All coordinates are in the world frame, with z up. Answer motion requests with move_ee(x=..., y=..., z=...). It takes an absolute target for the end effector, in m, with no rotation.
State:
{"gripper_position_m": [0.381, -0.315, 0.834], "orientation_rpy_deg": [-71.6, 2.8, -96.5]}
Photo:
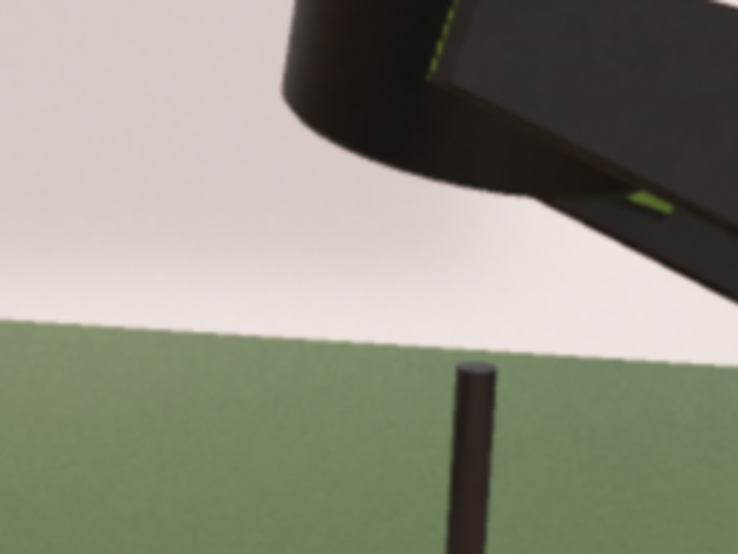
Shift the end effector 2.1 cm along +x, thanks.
move_ee(x=0.402, y=-0.315, z=0.834)
